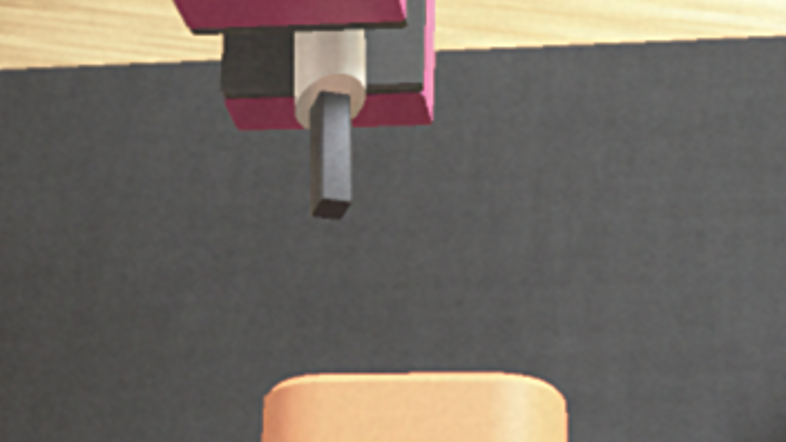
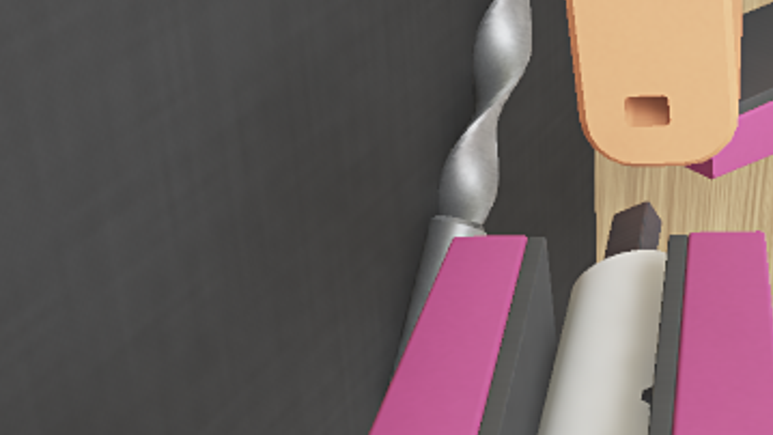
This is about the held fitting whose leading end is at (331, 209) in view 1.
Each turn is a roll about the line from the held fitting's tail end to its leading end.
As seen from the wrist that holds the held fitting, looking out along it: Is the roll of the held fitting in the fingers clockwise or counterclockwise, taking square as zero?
Counterclockwise
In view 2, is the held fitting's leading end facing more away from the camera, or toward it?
Away
